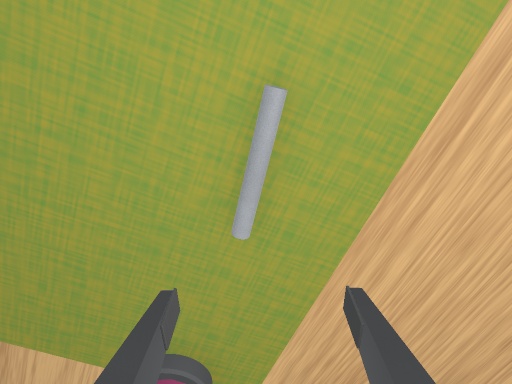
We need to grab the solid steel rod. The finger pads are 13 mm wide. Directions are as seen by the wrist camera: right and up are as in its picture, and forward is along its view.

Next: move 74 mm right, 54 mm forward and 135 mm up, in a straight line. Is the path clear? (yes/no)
yes
